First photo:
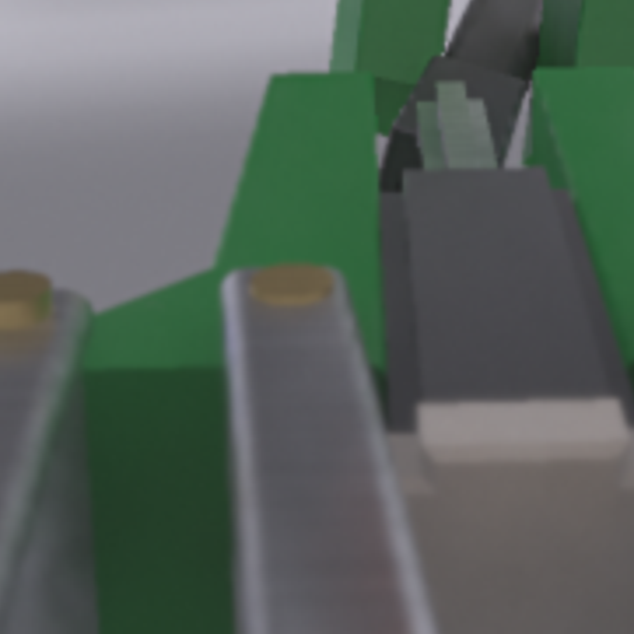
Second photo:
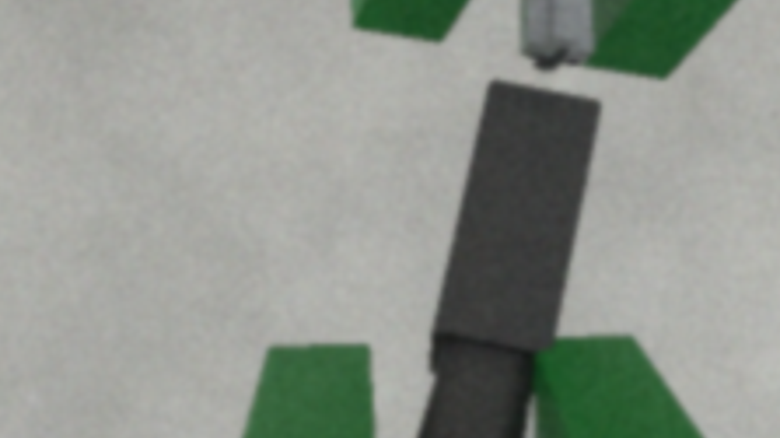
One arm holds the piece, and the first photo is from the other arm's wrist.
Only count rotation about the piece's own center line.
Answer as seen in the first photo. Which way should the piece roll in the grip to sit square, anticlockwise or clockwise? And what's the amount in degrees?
0 degrees

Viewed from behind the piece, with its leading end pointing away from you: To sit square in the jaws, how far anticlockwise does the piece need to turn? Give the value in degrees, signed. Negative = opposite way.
0
